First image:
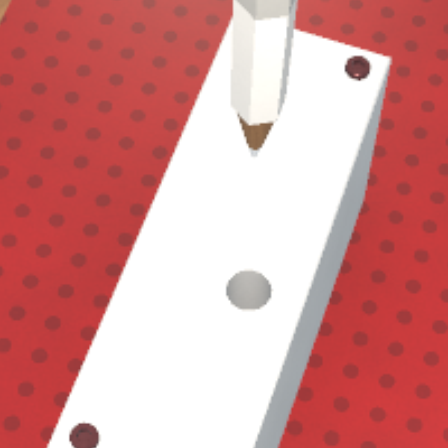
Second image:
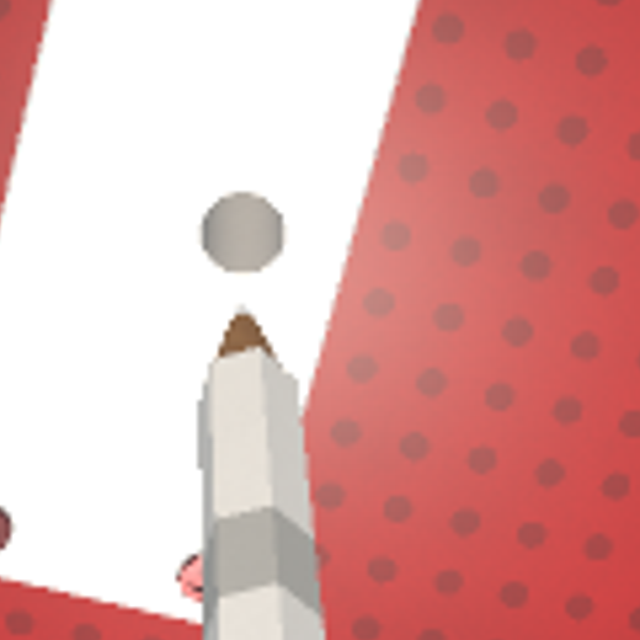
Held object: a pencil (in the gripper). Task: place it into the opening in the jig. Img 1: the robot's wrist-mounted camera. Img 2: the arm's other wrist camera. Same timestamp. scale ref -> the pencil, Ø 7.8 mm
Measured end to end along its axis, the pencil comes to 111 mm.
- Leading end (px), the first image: (254, 155)
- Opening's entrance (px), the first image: (248, 290)
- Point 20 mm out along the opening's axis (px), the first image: (249, 230)
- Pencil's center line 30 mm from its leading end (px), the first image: (263, 32)
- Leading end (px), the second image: (241, 306)
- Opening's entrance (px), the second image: (242, 233)
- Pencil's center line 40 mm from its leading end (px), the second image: (258, 575)
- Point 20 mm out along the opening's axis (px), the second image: (241, 305)
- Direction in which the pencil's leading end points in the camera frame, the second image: [-0.08, -0.44, 0.90]
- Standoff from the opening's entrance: 33.5 mm
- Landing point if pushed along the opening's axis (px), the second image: (244, 184)
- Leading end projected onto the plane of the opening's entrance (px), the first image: (251, 266)

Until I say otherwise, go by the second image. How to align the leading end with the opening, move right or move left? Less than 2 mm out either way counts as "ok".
ok

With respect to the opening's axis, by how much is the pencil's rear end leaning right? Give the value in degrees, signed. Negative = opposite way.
+2

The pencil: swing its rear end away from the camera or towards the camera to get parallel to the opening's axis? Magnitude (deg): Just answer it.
Towards, 6°

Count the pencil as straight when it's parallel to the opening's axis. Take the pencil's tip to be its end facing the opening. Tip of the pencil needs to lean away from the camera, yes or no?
Yes

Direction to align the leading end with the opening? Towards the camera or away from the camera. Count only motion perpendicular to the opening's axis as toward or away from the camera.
Away

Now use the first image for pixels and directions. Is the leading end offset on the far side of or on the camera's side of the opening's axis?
Far side
